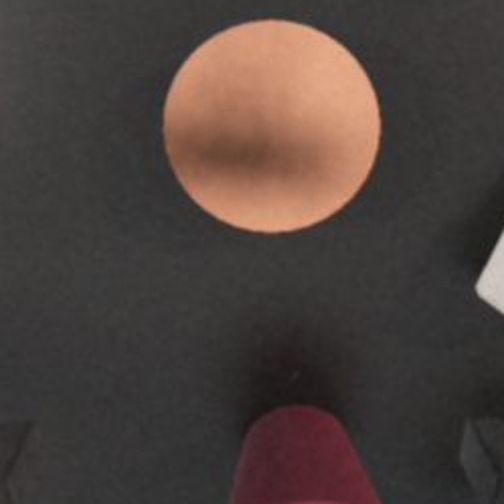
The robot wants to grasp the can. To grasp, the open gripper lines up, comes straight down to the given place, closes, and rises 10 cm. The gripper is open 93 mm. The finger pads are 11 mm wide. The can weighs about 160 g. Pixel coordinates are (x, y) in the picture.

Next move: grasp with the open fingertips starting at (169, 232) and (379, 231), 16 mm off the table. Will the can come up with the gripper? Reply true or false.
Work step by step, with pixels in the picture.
Way in: clear.
The fingers overlap it by 19 mm from their tips.
They only catch its edge, so the first finger pushes it aside.
Answer: false
